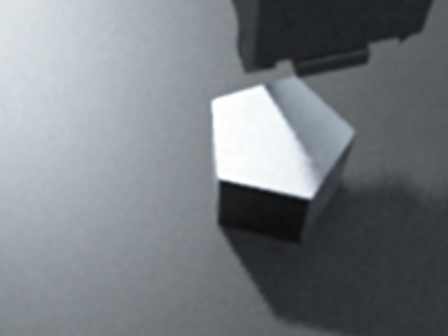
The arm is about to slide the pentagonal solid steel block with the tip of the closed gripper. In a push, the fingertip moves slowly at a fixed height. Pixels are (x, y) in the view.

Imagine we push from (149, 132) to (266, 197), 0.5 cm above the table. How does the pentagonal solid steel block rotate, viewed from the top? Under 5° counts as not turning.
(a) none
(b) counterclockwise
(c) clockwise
b
